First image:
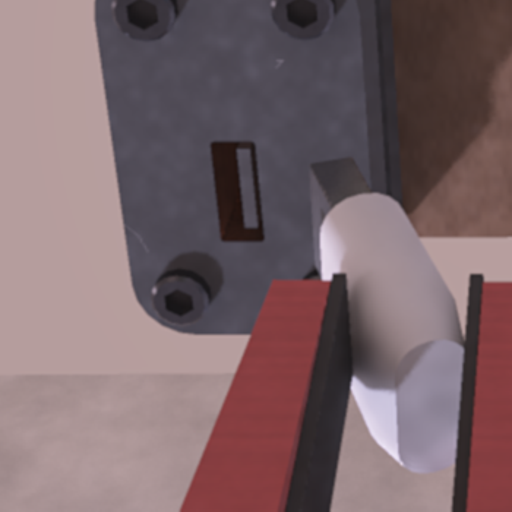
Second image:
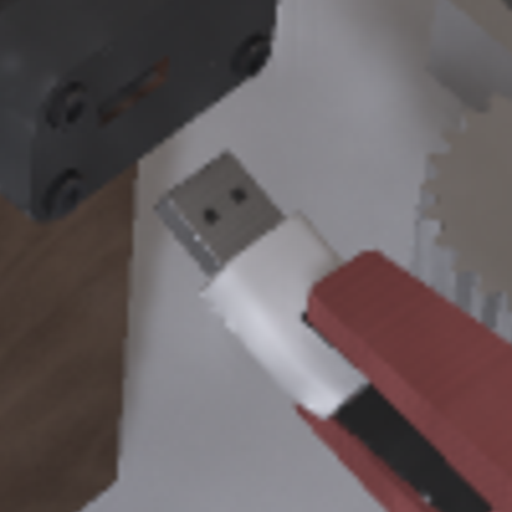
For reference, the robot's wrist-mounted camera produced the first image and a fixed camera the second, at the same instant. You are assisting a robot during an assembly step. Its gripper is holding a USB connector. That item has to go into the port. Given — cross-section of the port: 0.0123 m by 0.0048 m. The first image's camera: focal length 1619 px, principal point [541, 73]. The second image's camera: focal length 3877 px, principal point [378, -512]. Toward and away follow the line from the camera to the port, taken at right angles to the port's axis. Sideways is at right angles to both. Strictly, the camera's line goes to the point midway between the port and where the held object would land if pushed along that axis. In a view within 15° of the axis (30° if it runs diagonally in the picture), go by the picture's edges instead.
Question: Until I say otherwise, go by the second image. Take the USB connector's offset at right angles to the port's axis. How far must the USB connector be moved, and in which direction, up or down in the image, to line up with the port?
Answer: 4 mm up
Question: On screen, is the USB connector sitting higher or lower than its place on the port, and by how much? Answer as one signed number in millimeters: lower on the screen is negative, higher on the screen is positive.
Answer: -4 mm
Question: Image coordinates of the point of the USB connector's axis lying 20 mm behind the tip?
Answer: [290, 299]
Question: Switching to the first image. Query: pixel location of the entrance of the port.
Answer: [237, 192]
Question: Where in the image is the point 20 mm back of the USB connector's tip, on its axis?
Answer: [386, 316]
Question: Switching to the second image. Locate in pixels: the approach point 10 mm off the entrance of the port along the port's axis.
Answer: [189, 134]
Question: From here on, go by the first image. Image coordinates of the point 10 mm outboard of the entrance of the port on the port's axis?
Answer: [220, 240]
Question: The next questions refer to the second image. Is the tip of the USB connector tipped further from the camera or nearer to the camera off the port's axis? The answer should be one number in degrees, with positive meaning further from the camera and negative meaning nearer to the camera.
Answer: -17
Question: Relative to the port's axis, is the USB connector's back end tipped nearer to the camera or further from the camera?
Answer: Further
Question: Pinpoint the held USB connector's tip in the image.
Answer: [190, 179]
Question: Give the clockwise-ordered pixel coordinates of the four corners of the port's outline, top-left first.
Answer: [100, 103], [168, 54], [166, 80], [98, 129]
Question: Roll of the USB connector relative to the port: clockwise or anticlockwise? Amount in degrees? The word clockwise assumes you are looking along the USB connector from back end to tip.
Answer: 1° clockwise
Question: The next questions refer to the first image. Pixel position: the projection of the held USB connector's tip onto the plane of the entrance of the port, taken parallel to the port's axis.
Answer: [343, 170]
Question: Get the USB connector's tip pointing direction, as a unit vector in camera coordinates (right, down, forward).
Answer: [-0.35, -0.41, 0.84]
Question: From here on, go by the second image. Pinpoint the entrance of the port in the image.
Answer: [133, 91]
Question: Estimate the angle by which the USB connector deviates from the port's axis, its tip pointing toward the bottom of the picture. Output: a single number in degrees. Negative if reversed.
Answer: -13
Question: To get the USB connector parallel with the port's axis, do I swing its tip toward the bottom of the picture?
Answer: Yes
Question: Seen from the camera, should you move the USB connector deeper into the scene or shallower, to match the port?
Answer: Shallower
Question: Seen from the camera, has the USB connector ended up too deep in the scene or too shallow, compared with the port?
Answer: Too deep
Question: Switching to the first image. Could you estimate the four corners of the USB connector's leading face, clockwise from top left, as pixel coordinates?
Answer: [308, 162], [352, 155], [357, 257], [314, 265]
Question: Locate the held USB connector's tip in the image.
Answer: [333, 210]
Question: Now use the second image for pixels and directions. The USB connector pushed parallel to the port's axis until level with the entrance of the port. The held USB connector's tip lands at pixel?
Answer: [143, 142]
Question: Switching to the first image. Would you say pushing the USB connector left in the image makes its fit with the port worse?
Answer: No
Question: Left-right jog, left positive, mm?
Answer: 10 mm
